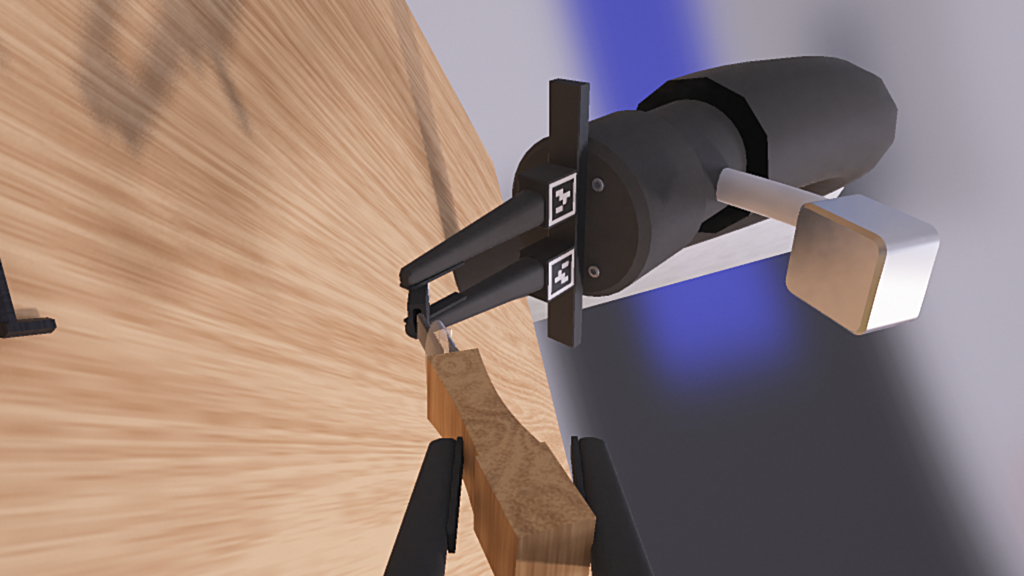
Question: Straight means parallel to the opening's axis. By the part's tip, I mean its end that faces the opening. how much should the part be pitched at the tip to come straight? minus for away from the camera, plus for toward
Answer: +4°
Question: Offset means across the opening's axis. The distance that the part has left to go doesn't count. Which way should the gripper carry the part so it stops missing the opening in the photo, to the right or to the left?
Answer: It should carry it to the left.
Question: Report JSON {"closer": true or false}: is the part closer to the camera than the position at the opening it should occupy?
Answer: {"closer": true}
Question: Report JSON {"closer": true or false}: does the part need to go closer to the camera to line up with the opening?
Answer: {"closer": false}
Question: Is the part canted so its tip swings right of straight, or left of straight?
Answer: Left
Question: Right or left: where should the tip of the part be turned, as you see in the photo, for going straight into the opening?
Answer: right
